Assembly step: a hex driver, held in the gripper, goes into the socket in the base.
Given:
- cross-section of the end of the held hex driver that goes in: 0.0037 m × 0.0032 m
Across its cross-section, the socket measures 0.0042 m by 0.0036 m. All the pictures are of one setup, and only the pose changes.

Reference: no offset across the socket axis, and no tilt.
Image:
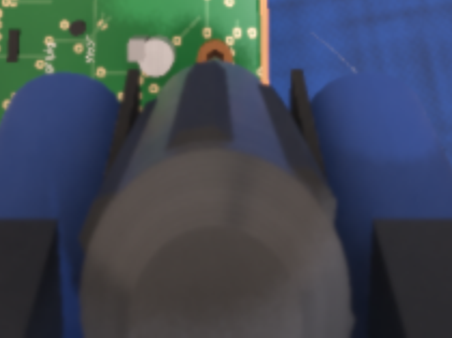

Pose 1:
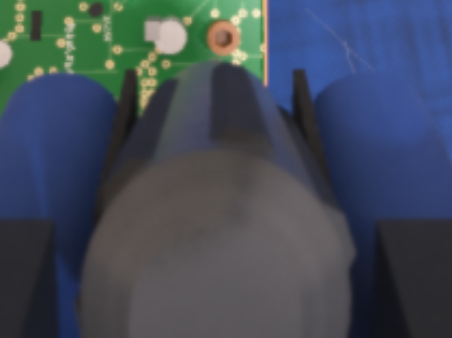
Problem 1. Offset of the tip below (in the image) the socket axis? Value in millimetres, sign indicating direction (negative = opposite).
1.6
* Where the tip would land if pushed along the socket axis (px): (210, 46)

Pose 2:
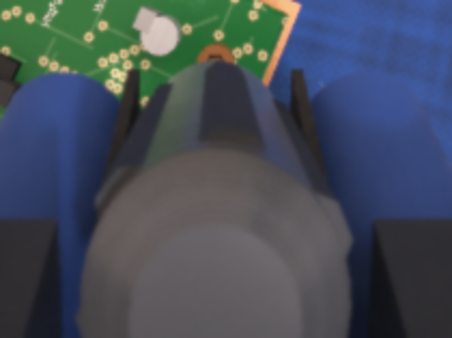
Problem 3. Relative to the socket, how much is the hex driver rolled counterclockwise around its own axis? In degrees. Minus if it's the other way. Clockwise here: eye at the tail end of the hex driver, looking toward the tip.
8
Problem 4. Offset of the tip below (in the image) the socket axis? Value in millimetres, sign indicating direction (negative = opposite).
0.0
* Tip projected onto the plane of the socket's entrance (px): (216, 65)

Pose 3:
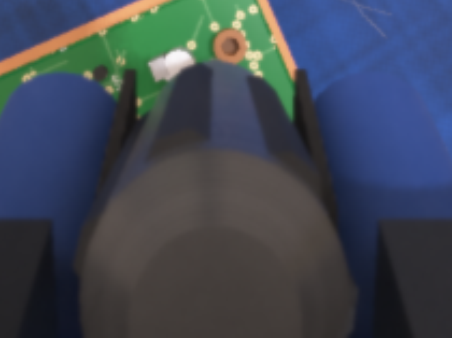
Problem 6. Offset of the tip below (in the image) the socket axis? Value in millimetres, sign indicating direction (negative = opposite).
1.4
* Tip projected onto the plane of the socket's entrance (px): (215, 53)

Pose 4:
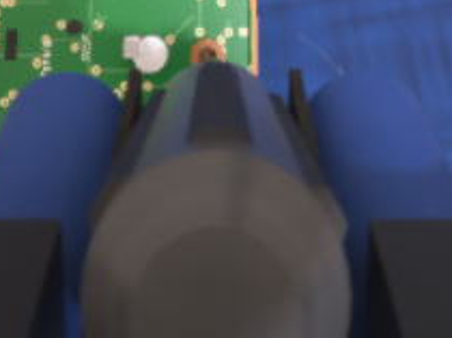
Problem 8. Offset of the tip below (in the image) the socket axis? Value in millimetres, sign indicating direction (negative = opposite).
0.5
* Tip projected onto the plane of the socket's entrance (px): (213, 59)

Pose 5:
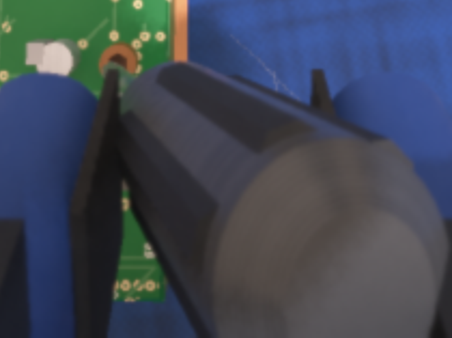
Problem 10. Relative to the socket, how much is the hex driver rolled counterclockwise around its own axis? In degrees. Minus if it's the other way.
9
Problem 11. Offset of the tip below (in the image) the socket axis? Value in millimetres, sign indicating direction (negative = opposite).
0.1
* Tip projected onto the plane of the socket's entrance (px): (117, 64)

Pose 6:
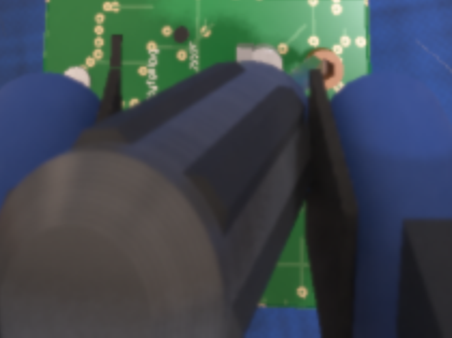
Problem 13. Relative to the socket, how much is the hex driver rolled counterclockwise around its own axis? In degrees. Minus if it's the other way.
0
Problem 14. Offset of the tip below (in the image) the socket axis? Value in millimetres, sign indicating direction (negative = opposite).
-1.8
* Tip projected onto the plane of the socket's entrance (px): (311, 59)
